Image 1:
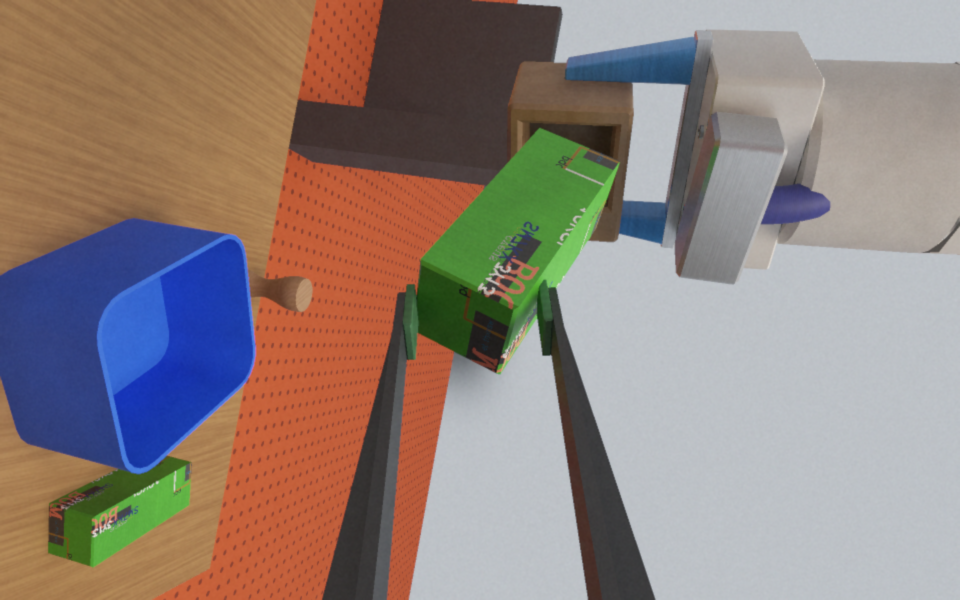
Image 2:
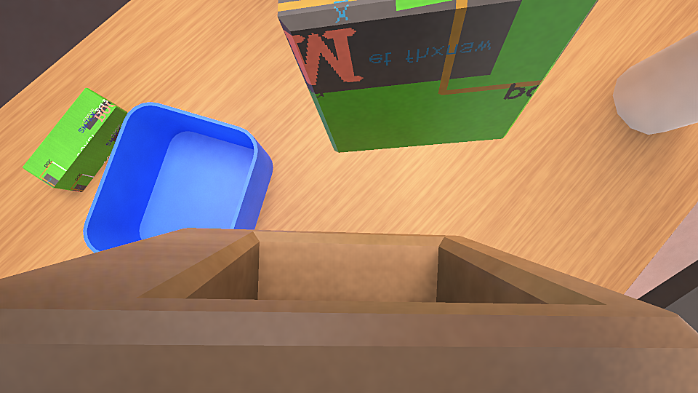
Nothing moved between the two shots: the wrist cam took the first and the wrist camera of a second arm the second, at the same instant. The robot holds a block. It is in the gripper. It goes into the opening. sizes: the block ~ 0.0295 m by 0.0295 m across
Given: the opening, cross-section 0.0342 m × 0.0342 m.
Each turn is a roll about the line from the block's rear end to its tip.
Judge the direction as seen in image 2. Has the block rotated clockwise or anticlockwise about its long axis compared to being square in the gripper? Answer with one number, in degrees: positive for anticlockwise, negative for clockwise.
11

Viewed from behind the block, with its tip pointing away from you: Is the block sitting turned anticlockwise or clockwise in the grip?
clockwise
